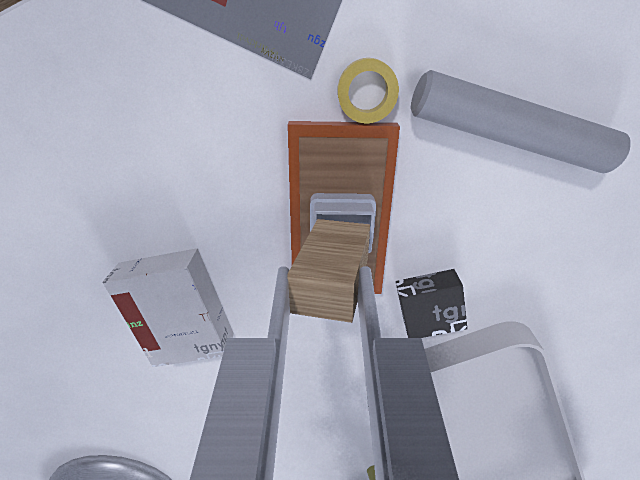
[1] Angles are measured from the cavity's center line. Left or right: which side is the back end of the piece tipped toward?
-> Left
